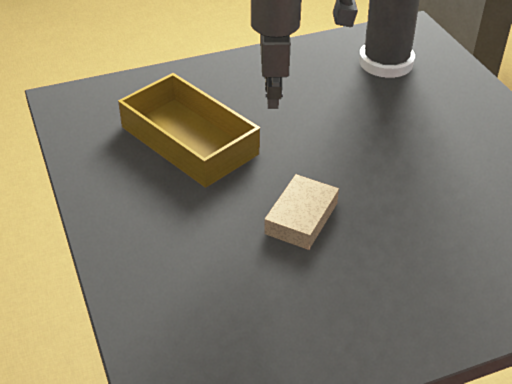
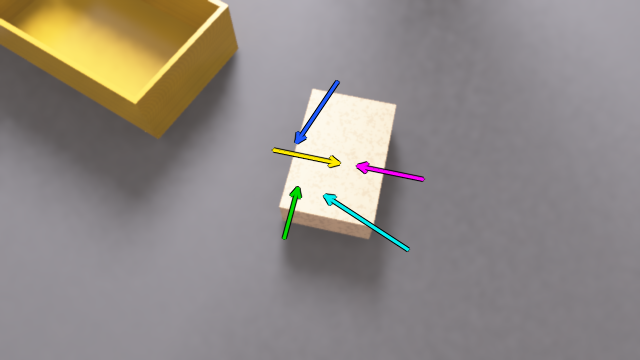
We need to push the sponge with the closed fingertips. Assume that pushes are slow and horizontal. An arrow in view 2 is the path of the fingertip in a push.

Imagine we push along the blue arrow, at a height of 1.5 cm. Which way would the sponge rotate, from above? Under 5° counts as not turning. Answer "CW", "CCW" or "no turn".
CCW
